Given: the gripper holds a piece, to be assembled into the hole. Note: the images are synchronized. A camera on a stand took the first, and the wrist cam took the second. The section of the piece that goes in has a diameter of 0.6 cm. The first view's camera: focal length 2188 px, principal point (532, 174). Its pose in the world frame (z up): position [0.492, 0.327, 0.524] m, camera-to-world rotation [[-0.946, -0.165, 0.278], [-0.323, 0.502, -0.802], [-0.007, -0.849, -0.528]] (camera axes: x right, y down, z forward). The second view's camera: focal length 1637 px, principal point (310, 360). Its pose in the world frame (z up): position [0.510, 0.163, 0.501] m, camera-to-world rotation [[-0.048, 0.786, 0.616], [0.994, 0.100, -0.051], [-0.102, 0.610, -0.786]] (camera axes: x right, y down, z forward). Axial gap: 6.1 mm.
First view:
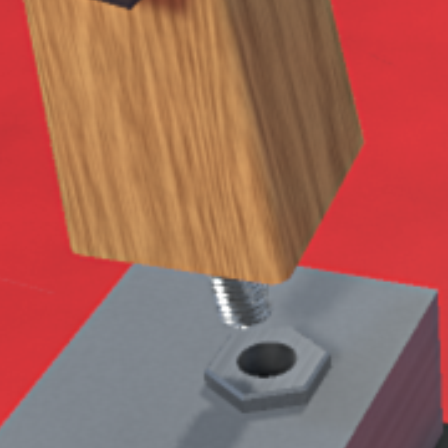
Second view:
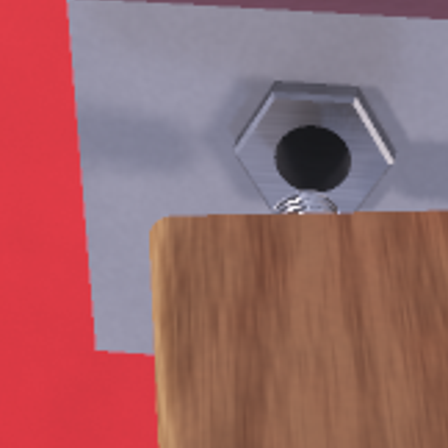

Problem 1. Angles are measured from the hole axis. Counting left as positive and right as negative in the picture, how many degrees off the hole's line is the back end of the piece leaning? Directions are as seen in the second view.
-9°
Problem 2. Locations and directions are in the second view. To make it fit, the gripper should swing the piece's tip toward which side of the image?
Right
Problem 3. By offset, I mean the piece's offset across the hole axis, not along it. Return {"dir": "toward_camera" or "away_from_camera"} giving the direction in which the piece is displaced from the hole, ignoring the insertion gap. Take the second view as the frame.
{"dir": "away_from_camera"}
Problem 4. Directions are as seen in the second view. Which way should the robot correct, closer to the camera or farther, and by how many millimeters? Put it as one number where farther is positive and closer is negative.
-2.0 mm
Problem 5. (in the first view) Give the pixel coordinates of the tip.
(246, 311)
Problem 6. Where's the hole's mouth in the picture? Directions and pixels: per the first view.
(267, 359)
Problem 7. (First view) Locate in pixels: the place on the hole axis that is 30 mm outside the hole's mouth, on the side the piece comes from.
(246, 123)
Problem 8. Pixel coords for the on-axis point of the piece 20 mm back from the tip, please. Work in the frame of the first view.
(215, 169)
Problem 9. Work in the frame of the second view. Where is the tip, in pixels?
(305, 218)
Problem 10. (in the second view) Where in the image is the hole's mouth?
(312, 159)
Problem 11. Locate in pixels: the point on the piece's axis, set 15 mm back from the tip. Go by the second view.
(315, 330)
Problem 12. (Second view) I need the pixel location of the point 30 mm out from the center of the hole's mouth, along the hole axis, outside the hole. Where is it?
(270, 379)
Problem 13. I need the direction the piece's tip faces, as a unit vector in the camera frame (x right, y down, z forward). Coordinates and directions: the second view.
[-0.05, -0.63, 0.77]
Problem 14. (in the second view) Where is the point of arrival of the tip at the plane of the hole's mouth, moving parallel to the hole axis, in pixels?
(312, 179)
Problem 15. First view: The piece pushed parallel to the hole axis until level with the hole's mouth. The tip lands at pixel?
(250, 356)
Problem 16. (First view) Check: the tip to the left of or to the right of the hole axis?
left
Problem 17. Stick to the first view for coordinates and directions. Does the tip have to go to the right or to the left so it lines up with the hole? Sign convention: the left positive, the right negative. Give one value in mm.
-1.8
